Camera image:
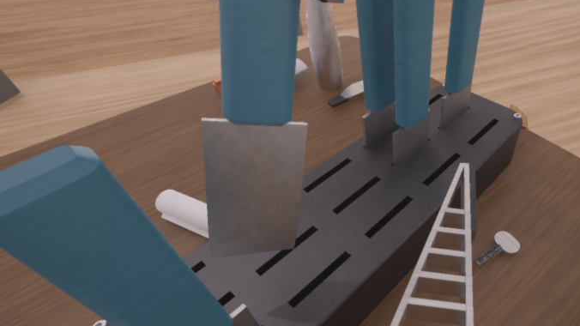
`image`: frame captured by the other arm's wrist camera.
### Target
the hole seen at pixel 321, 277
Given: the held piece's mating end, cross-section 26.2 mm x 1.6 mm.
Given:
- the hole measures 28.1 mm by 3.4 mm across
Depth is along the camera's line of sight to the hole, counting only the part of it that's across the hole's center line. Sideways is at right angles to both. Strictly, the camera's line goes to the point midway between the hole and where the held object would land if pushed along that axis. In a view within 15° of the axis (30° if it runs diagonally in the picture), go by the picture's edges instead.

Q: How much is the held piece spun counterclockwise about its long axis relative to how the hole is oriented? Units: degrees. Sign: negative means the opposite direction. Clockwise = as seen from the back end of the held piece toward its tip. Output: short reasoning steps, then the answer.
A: Across its tip, its midline runs from [211, 257] to [293, 247]
Matched to the hole, that would run from [217, 269] to [286, 237]
So it's rolled about 27° clockwise
=> -27
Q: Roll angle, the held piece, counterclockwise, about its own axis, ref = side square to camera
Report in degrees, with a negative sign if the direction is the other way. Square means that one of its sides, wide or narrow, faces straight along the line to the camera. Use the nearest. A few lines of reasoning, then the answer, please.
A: Across its tip, its midline runs from [211, 257] to [293, 247]
Square to the camera, that would run from [211, 254] to [294, 250]
So it's rolled about 7° counterclockwise
=> 7
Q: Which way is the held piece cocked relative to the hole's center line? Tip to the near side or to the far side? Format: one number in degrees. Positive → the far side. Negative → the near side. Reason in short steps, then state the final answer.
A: If it were straight, the held piece would be seen about 39° from end-on
It's seen about 47° from end-on
Its back end leans 47 - 39 = 8° to the far side, so its tip points to the near side
=> -8
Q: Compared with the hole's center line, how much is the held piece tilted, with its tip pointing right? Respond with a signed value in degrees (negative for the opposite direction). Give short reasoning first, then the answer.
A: Tip at [254, 252]
50 mm back along its center line: [258, 111]
If it were straight, that would be at [190, 134]
The difference has a component of 71.3 px right
At about 4.35 px/mm, that's 71.3 / 4.35 = 16.4 mm
Its back end leans asin(16.4 / 50) = 19° that way, so its tip points left
=> -19
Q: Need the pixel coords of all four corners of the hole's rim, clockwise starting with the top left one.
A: [287, 302], [345, 250], [351, 255], [293, 308]
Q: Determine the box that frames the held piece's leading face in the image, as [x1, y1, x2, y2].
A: [211, 247, 293, 258]
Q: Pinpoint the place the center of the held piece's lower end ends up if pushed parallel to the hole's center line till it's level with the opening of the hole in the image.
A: [269, 279]
